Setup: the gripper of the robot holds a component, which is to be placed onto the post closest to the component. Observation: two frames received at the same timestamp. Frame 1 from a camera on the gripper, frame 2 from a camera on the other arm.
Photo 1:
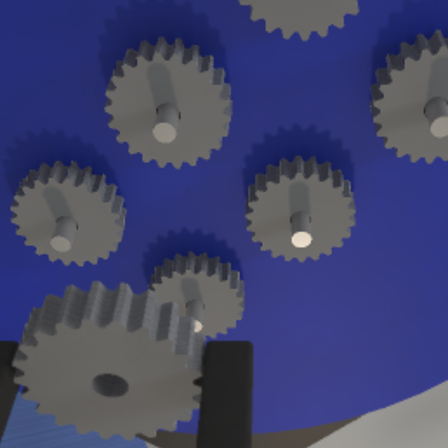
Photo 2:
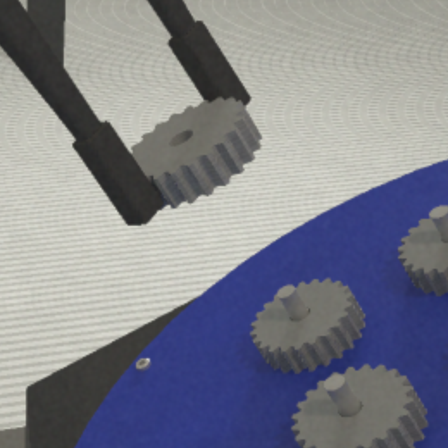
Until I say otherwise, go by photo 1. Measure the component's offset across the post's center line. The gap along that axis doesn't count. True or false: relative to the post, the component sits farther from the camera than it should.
True
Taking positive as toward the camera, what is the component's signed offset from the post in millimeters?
-1.9 mm
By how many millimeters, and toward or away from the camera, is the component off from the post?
1.9 mm away from the camera.
